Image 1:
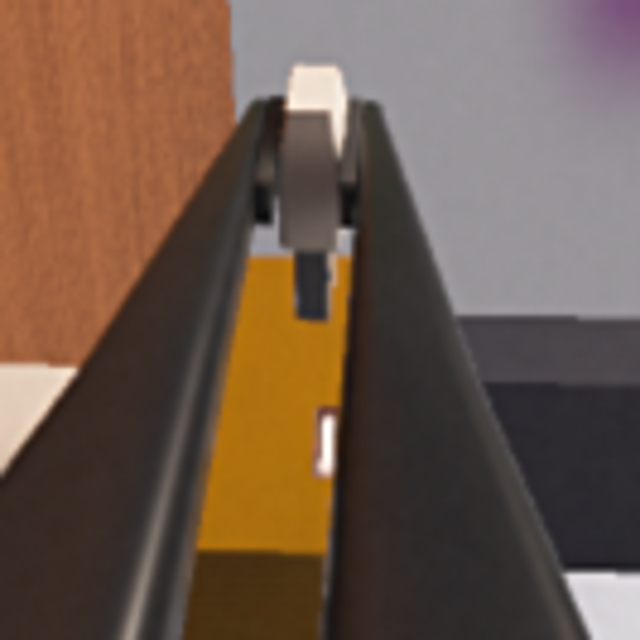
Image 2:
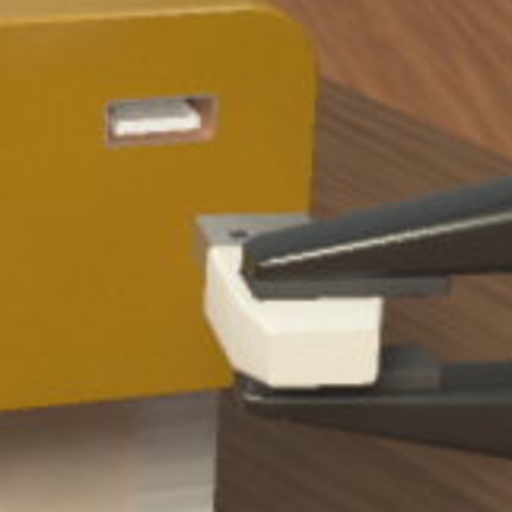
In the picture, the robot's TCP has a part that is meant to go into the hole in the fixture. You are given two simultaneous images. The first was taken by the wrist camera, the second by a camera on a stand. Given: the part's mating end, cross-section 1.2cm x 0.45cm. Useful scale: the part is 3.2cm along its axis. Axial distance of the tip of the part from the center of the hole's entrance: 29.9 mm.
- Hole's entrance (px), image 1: (333, 440)
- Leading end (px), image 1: (315, 293)
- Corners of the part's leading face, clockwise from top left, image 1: (302, 264), (335, 265), (329, 323), (294, 322)
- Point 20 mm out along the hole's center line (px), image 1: (330, 344)
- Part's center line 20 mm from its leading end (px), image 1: (313, 167)
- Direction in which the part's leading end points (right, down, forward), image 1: [-0.01, 0.87, 0.49]
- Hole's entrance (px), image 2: (160, 120)
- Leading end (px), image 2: (249, 234)
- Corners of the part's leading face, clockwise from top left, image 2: (194, 215), (307, 212), (304, 253), (191, 256)
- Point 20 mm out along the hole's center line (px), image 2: (218, 183)
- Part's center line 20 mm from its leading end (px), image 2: (294, 309)
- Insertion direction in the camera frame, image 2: [-0.33, -0.27, 0.90]
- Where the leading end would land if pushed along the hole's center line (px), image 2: (160, 135)
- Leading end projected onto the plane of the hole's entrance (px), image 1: (320, 440)

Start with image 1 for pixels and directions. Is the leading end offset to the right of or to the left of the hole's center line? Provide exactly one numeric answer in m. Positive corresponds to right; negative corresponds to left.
-0.002

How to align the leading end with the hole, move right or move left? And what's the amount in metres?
Right, 0.002 m

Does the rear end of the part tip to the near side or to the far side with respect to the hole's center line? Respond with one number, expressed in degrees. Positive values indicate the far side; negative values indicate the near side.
7

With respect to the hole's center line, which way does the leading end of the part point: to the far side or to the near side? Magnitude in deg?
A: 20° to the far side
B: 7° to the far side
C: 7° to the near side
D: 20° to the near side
C
